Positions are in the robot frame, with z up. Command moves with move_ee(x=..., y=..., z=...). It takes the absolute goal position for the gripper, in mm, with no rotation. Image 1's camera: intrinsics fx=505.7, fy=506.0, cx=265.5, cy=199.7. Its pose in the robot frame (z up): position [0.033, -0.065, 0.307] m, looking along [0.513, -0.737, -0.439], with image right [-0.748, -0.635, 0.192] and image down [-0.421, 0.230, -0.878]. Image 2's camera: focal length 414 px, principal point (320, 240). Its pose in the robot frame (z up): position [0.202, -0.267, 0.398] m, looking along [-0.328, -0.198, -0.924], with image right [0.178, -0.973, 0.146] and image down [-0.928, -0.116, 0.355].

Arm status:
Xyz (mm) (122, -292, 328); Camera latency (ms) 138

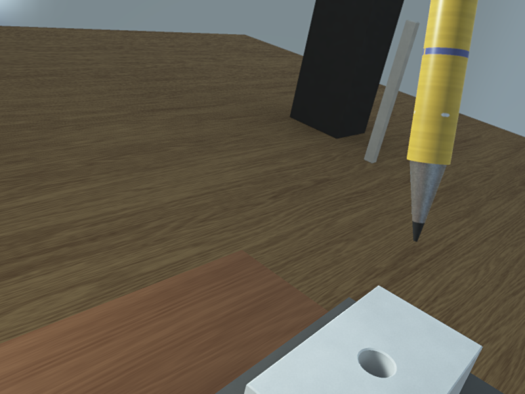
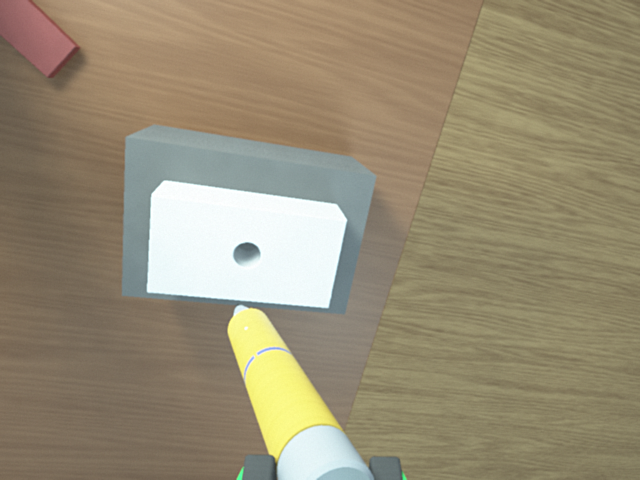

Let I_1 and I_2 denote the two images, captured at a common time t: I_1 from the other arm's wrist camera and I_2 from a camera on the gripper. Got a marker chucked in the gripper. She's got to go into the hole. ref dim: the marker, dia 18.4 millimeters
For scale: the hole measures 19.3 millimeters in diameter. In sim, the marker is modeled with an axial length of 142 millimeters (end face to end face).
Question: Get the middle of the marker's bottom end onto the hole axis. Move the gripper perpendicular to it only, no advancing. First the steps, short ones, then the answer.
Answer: Now at (122, -292, 328)
Move by (-3, -4, 0)
x: 122 - 3 = 119
y: -292 - 4 = -296
z: 328 + 0 = 328
Answer: move_ee(x=119, y=-296, z=328)

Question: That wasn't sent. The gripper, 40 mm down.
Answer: move_ee(x=122, y=-292, z=288)
